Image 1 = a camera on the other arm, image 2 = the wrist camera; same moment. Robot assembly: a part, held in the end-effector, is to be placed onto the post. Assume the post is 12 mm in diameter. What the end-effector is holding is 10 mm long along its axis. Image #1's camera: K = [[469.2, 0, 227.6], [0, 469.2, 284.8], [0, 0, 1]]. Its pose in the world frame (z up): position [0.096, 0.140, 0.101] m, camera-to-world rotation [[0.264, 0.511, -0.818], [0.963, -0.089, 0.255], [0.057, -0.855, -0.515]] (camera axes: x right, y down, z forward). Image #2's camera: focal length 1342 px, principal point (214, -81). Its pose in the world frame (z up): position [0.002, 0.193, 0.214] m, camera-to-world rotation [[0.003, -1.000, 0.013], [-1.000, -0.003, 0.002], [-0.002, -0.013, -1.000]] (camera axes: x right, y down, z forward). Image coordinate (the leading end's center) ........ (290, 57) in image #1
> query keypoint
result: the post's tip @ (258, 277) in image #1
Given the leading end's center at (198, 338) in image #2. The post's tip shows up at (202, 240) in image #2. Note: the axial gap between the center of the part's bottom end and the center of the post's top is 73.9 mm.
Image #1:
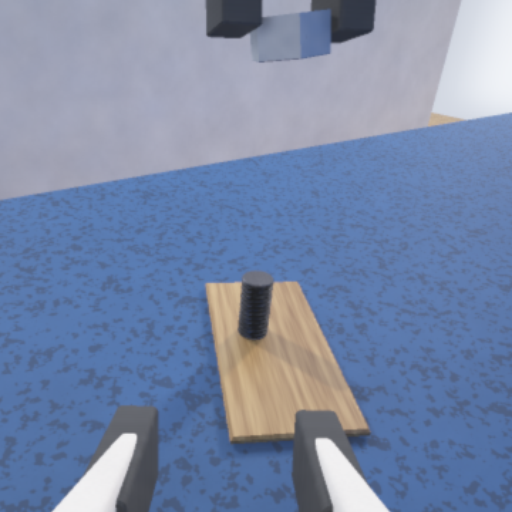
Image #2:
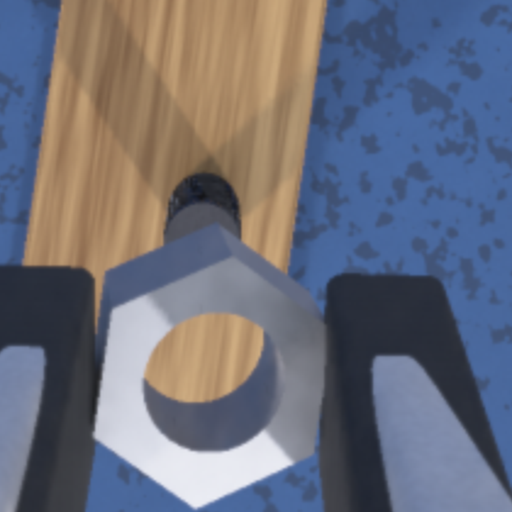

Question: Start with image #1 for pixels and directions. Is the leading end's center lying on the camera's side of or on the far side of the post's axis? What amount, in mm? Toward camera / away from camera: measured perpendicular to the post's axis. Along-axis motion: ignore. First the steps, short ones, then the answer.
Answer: Image #1: leading end at (290, 57), post at (258, 277)
Image #2: leading end at (198, 338), post at (202, 240)
Let g be the gap along the axis, d the offset away from image #1's camera, and s the offset to the right in image #1
s ≈ 2.4 mm
In image #1 it looks 60.6 mm out along the axis: 0.87 g + 0.5 d = 60.6
In image #2 it looks 8.9 mm out along the axis: 0.22 g + 0.92 d - 0.32 s = 8.9
Solving: g = 73.8 mm, d = -7.1 mm
=> 7.1 mm to the camera's side
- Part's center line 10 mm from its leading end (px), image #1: (288, 15)
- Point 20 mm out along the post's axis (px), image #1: (263, 227)
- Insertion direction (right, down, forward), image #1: [-0.06, 0.86, 0.52]
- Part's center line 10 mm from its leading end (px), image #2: (214, 382)
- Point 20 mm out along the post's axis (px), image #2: (200, 274)
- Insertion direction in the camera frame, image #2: [0.00, 0.01, 1.00]
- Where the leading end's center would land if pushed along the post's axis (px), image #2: (205, 188)
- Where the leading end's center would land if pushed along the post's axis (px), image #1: (263, 288)

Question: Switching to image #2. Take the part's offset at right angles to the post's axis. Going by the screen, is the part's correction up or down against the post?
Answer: The correction is down on the screen.
